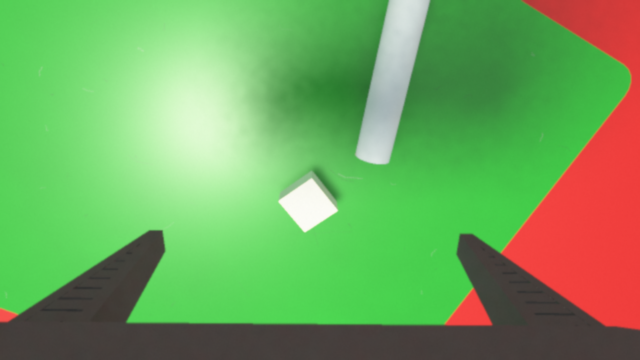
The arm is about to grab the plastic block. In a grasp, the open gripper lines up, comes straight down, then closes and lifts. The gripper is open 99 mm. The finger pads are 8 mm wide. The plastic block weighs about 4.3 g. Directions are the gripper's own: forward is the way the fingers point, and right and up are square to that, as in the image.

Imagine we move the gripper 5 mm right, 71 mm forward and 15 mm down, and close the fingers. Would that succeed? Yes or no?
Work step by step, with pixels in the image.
Open fingertips: [225, 193] and [419, 196]
Their height above the table: 4 mm
Way in: clear.
The fingers overlap it by 6 mm from their tips.
Width at the pads: 27 mm
Once gripped, the pads press on it about 10° from head-on.
Weight: about 4.3 g
Center of mass: [308, 201], 3 mm horizontally from the middle of where it's gripped
The pads can hold that.
Answer: Yes

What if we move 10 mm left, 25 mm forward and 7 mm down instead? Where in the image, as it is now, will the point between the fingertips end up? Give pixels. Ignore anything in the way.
[286, 226]

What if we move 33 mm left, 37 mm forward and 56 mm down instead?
[241, 303]
